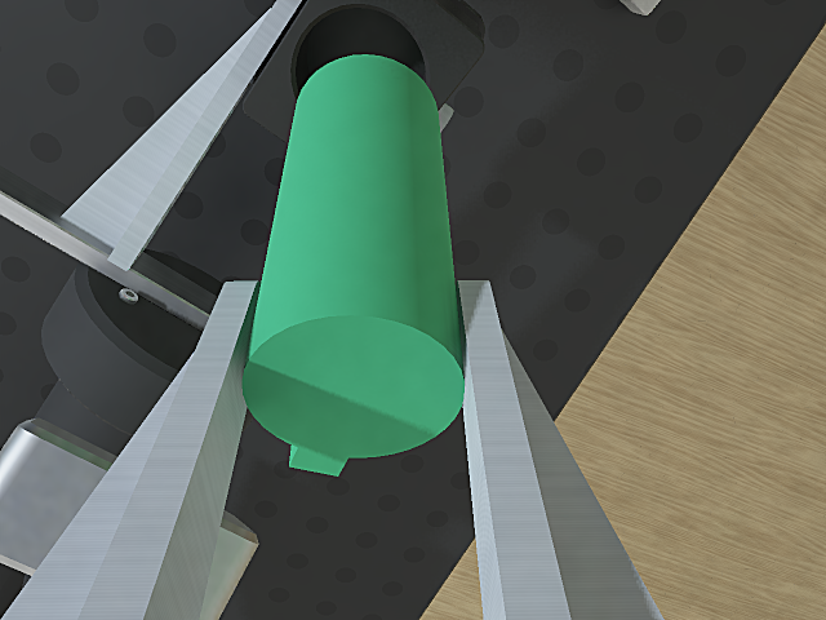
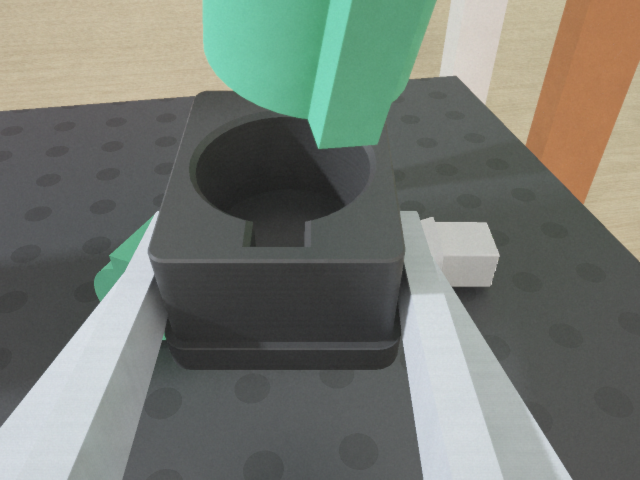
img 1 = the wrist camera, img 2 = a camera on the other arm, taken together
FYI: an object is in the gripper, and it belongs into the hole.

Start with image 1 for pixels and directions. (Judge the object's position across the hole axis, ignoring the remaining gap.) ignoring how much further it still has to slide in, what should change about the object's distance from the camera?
make it closer
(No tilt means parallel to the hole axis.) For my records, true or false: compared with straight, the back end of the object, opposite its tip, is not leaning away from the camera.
False
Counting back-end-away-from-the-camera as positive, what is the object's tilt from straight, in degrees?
11 degrees
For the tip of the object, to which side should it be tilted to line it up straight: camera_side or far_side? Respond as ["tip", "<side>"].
["tip", "far_side"]
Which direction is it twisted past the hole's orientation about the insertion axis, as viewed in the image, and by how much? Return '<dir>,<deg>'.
counterclockwise,16
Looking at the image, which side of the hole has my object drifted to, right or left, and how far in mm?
Right, 4 mm
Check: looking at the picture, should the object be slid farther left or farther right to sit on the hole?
Farther left
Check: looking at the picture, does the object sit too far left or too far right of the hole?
Too far right
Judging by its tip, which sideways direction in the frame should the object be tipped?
Right
